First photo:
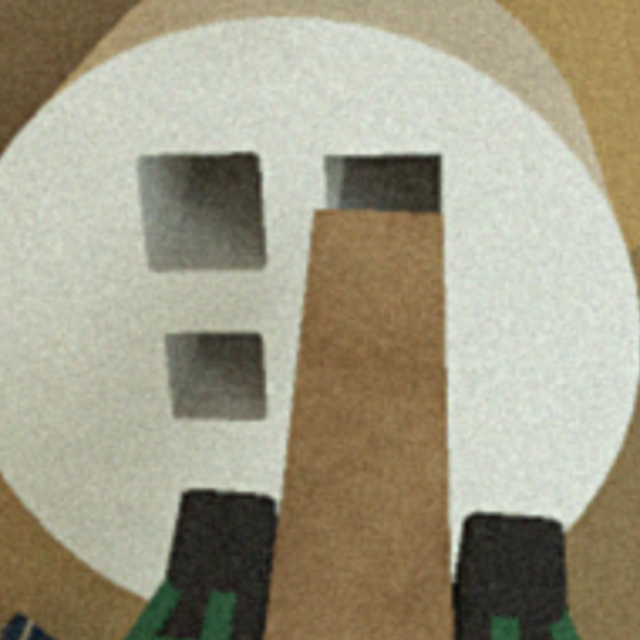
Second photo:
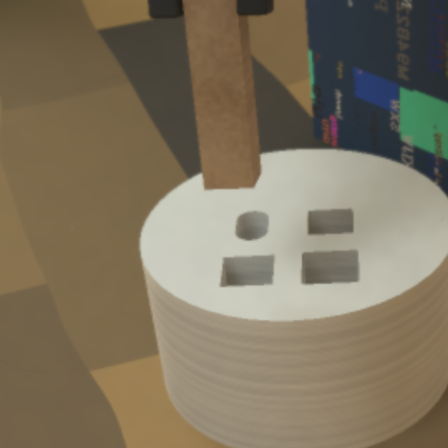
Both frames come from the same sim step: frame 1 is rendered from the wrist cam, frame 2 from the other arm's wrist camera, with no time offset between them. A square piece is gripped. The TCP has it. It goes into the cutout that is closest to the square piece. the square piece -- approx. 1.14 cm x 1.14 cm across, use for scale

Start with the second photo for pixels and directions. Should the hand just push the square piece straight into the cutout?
Not yet. Swing the square piece's tail end 11.9 degrees toward the viewer, pivoting on its tip. Turn it 4.7 degrees anticlockwise, as seen from its tail end. Move the square piece 0.9 mm to the right and 5.4 mm away from the viewer. Then guide it straight in.
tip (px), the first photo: (374, 265)
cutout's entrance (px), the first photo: (383, 210)
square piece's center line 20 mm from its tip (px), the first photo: (367, 410)
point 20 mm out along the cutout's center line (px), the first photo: (376, 283)
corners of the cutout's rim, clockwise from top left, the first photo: (323, 155), (443, 152), (442, 264), (327, 265)
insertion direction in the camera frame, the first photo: [0.12, -0.51, 0.85]
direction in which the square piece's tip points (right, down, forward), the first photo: [0.10, -0.67, 0.73]
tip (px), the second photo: (233, 180)
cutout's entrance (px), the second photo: (247, 270)
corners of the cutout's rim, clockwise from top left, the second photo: (223, 257), (274, 254), (272, 284), (219, 286)
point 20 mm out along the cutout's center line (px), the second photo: (239, 200)
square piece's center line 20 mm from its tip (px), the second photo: (224, 93)
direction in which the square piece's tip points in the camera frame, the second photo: [0.08, 0.88, 0.47]
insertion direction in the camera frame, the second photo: [0.08, 0.77, 0.64]
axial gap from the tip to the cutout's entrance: 28.4 mm
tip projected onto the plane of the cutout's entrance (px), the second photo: (245, 283)
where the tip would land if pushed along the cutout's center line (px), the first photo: (385, 162)
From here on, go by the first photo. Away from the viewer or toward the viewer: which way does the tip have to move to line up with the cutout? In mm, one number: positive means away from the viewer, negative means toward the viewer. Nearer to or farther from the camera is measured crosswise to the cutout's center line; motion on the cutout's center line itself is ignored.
5.5
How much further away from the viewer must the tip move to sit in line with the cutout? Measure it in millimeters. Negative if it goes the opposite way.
5.5
